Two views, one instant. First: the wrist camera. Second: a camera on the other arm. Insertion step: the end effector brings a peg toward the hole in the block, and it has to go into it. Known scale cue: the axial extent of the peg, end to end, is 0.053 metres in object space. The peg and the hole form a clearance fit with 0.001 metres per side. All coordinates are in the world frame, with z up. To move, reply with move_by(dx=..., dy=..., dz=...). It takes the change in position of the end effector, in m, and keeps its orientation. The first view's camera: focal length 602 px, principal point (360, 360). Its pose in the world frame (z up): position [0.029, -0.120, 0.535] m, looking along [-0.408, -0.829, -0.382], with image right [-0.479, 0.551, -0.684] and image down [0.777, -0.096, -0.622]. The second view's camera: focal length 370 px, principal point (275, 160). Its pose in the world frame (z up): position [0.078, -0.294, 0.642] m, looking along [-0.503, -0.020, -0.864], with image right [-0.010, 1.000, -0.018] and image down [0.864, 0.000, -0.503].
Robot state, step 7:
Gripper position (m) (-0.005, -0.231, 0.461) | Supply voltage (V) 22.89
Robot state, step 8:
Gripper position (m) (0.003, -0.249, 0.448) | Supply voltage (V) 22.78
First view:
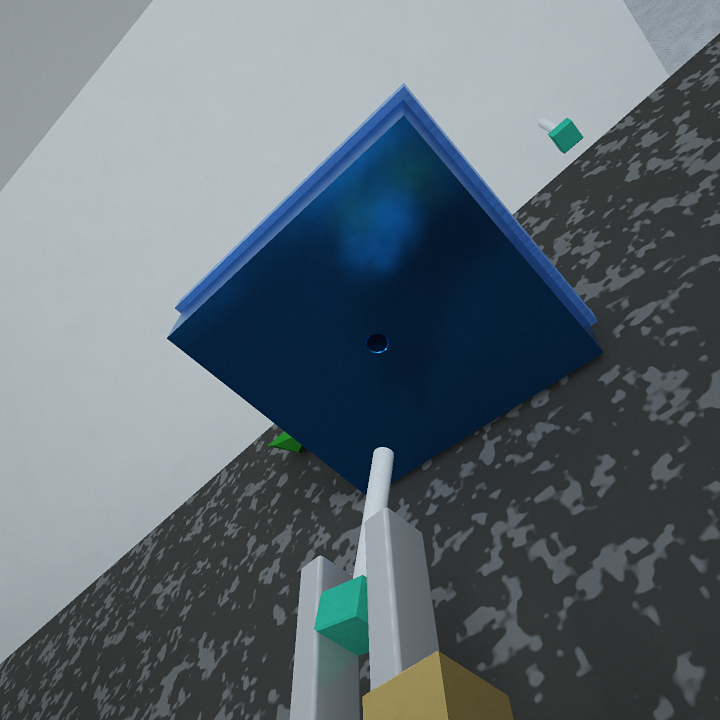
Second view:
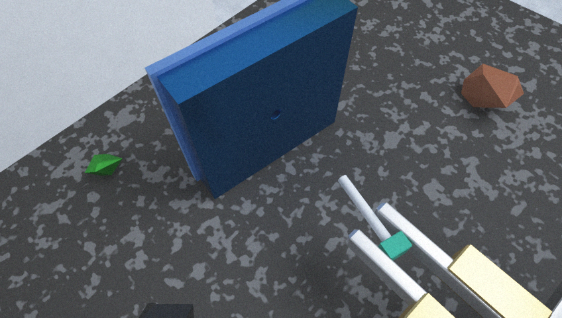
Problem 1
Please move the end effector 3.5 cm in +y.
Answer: move_by(dx=0.000, dy=0.035, dz=0.000)

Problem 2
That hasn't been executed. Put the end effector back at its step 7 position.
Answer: move_by(dx=-0.008, dy=0.018, dz=0.013)
